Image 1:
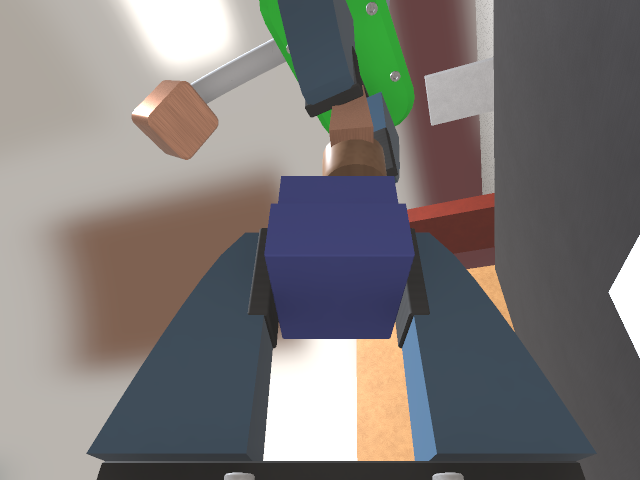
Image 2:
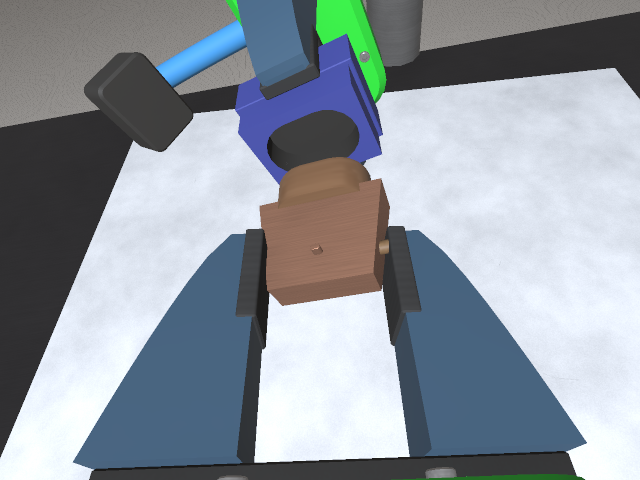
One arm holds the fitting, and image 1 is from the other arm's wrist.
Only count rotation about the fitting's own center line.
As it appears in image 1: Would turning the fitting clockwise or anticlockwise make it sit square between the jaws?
anticlockwise
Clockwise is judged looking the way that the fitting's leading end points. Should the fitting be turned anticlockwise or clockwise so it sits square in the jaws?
clockwise
